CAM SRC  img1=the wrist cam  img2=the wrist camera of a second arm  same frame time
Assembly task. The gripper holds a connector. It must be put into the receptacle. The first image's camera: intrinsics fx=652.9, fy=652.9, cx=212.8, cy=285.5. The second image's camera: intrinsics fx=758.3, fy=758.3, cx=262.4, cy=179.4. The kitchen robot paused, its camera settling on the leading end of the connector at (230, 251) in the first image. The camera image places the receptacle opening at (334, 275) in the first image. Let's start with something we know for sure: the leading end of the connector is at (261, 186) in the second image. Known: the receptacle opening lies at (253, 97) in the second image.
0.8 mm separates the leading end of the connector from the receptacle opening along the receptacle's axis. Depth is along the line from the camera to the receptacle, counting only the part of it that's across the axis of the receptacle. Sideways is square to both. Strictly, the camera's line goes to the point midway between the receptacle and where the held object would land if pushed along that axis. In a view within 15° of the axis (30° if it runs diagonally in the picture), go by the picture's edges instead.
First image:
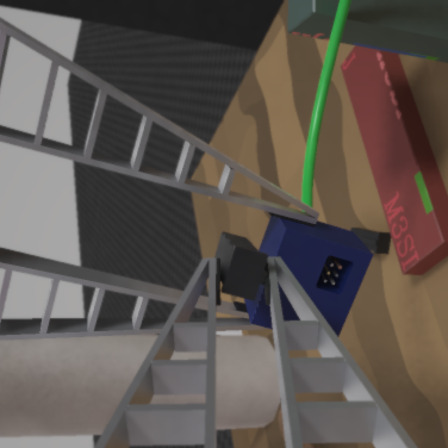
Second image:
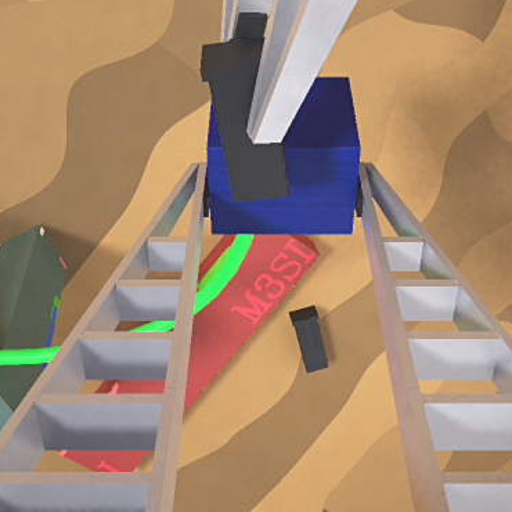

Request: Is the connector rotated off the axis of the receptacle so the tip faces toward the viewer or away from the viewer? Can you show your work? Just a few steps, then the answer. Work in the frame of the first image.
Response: If it were straight, the connector would be seen about 19° from end-on
It's seen about 13° from end-on
Its back end leans 19 - 13 = 6° toward the viewer, so its tip points away from the viewer
=> away
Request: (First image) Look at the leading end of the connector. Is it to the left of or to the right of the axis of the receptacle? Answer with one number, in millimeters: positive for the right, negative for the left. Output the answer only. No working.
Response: -22.9
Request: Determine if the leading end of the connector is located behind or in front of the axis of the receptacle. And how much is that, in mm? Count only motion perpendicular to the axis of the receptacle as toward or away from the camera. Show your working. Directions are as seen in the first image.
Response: The first image: tip at (230, 251), receptacle at (334, 275)
The second image: tip at (261, 186), receptacle at (253, 97)
Let g be the gap along the axis, d the offset away from the first image's camera, and s the offset to the right in the first image
s ≈ -22.9 mm
In the first image it looks -20.4 mm out along the axis: 0.42 g + 0.9 d + 0.14 s = -20.4
In the second image it looks -15.7 mm out along the axis: 0.84 g + 0.37 d + 0.4 s = -15.7
Solving: g = 0.8 mm, d = -19.5 mm
=> 19.5 mm in front
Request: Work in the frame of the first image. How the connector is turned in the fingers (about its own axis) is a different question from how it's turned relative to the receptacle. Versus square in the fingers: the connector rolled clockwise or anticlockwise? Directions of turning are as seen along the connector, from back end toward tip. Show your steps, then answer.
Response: Across its tip, its midline runs from (225, 268) to (235, 234)
Square in the fingers, that would run from (230, 269) to (229, 233)
So it's rolled about 17° clockwise
=> clockwise
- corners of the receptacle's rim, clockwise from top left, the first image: (328, 254), (354, 262), (340, 294), (315, 287)
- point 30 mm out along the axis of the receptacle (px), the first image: (364, 319)
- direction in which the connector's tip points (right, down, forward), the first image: [-0.10, -0.24, 0.97]
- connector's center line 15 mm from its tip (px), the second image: (248, 116)
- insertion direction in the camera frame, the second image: [0.00, 0.78, 0.63]
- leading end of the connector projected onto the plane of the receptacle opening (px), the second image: (261, 190)
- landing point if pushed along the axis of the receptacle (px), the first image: (229, 250)
